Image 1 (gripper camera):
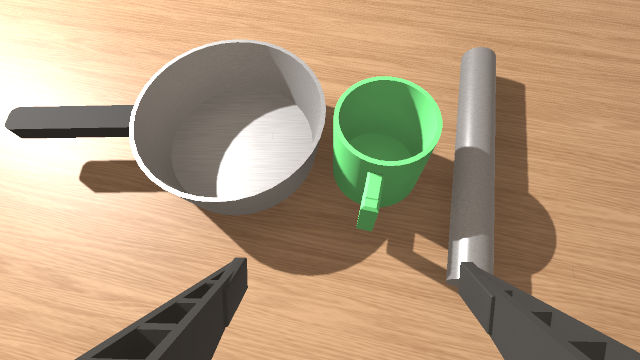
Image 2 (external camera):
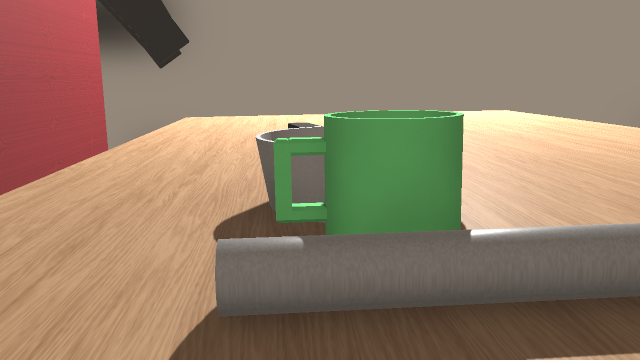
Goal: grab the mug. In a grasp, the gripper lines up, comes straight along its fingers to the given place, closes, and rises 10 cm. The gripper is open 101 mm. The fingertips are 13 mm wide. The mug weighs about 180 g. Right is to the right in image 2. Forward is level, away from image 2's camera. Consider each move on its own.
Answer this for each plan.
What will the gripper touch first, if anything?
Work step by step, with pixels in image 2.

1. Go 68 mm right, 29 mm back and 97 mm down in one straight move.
Path of the gripper's tip: (172, 57) to (304, 248)
Height above the table: 108 mm to 11 mm
After 93 mm, a finger hits the solid steel rod at (281, 237).
Answer: The solid steel rod

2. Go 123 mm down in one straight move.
Path of the gripper's tip: (172, 57) to (186, 279)
Height above the table: 108 mm to -15 mm
After 104 mm, a finger hits the table at (175, 289).
Answer: The table

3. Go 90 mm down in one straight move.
Path of the gripper's tip: (172, 57) to (183, 222)
Height above the table: 108 mm to 18 mm
Nothing is in the way.
Answer: Nothing

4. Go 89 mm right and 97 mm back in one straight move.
Path of the gripper's tip: (172, 57) to (349, 43)
Height above the table: 108 mm to 108 mm
Nothing is in the way.
Answer: Nothing

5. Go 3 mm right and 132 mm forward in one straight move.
Path of the gripper's tip: (172, 57) to (221, 64)
Height above the table: 108 mm to 108 mm
Nothing is in the way.
Answer: Nothing
